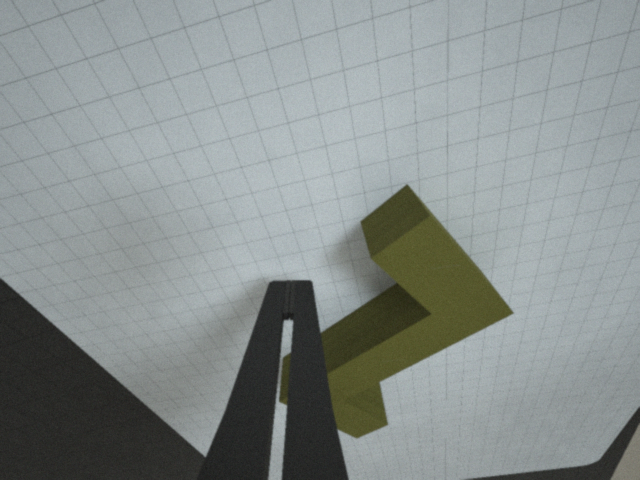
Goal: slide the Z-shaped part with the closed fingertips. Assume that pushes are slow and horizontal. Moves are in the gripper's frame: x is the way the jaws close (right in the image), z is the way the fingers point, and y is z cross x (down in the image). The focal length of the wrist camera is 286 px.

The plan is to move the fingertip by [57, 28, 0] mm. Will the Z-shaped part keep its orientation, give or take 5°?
No
